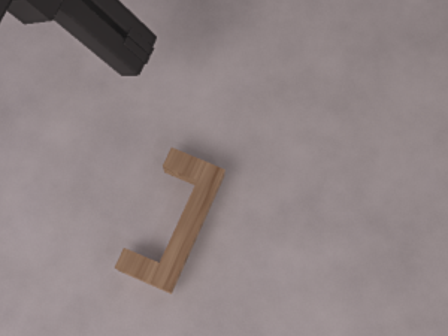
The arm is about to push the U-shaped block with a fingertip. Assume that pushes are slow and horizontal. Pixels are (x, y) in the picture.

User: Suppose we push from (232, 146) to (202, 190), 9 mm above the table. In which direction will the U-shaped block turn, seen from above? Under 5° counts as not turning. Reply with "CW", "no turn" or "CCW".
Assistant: no turn
